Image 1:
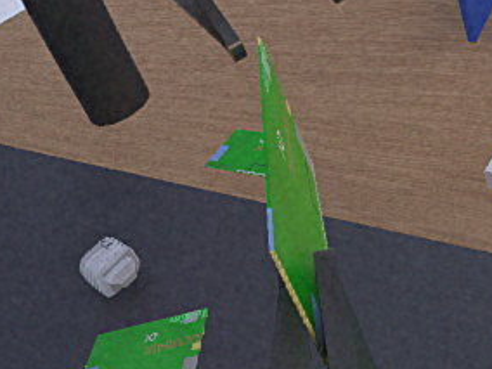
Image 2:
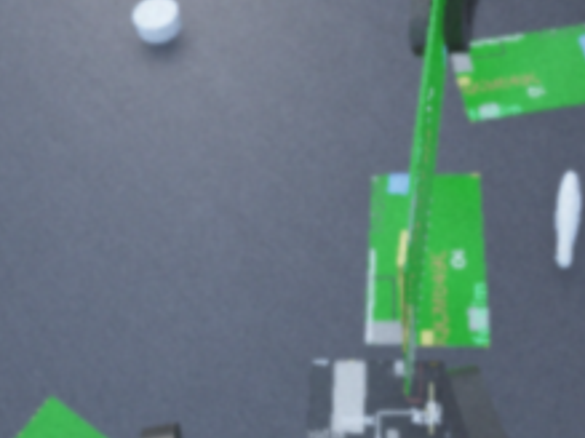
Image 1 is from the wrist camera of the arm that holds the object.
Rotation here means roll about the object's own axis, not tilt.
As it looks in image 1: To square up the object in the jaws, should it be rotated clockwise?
yes
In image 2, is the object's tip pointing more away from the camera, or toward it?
toward
